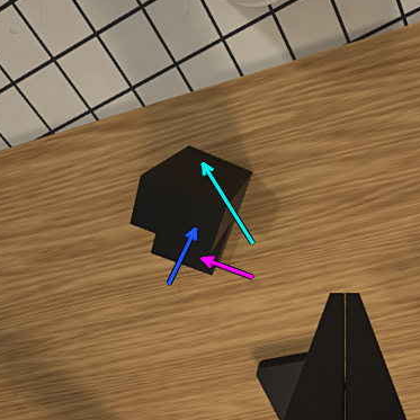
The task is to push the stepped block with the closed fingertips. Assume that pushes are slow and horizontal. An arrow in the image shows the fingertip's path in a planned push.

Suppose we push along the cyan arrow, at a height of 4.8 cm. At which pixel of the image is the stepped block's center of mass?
(197, 208)

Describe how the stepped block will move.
It slides, and turns counterclockwise by about 25° (seen from above).
